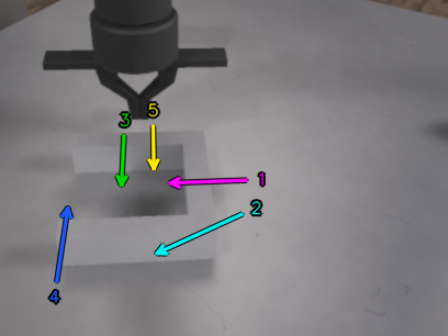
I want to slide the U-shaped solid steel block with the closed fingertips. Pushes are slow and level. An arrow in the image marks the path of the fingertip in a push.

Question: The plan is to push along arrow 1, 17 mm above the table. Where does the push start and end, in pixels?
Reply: From (246, 180) to (170, 183)

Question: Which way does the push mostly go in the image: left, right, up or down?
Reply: left

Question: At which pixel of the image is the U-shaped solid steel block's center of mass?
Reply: (155, 191)

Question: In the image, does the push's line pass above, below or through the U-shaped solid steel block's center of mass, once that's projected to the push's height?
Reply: Through it

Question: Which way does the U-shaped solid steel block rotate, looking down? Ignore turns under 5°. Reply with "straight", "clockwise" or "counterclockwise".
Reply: straight
